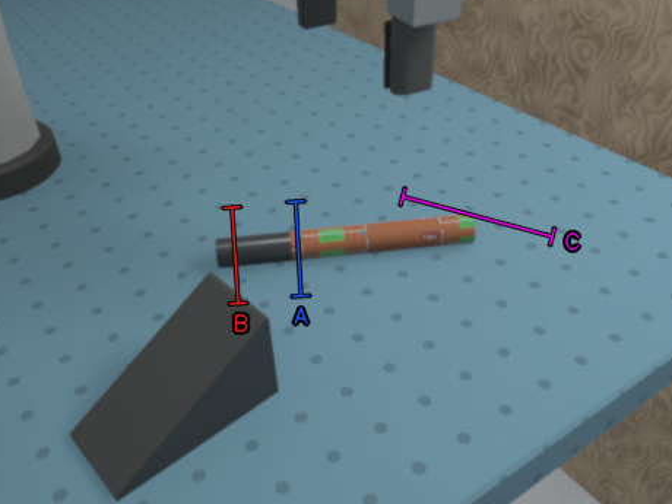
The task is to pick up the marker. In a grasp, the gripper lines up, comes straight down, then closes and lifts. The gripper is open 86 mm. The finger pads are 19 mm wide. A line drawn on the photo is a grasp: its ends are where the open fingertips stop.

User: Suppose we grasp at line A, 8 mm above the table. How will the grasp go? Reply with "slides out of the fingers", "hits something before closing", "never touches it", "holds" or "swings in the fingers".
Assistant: holds
